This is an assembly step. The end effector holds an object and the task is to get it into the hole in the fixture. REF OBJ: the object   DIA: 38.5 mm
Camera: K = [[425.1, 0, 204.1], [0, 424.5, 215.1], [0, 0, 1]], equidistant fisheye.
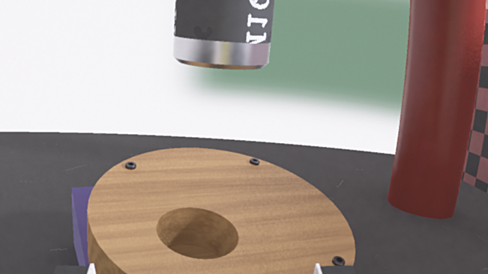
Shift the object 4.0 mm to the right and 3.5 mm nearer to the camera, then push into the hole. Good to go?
No. Swing the object's rear end 6 degrees to the right and 6 degrees nearer to the camera, pivoting on its leading end. Then make that move, and guide it straight in.
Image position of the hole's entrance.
[197, 231]
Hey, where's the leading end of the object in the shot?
[220, 62]
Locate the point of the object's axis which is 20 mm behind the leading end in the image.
[223, 14]
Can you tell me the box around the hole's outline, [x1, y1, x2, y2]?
[156, 207, 238, 259]
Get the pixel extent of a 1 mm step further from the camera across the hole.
1.2
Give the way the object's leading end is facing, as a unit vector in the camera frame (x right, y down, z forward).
[-0.06, 0.88, 0.47]
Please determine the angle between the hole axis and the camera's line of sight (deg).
53 degrees
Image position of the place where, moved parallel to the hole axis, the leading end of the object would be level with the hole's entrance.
[190, 225]
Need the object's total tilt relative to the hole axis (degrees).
9 degrees
